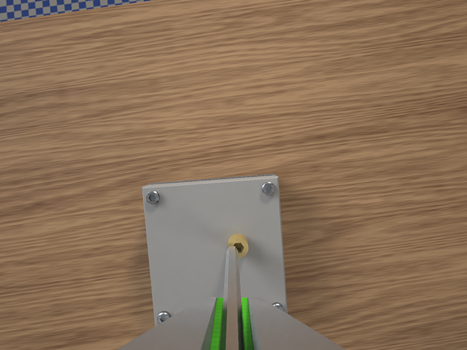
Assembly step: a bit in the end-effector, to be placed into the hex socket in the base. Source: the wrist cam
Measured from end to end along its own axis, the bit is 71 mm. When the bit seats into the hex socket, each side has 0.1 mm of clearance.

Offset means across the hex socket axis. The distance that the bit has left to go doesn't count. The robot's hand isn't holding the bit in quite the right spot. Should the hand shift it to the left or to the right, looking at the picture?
It should shift it to the right.
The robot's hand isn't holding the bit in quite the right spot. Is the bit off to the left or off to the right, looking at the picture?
It's off to the left.
